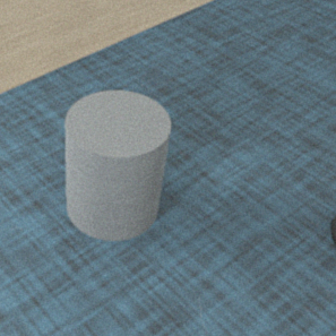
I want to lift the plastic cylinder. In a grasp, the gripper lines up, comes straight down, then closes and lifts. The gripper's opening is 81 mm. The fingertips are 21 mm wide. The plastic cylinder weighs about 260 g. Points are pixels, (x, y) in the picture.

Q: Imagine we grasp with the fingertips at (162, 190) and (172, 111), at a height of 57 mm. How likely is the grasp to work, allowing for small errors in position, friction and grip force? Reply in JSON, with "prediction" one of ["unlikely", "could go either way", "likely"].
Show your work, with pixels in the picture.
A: Way in: clear.
The fingers overlap it by 24 mm from their tips.
They meet a corner or a slope.
That's too steep for friction to hold.
Answer: {"prediction": "unlikely"}
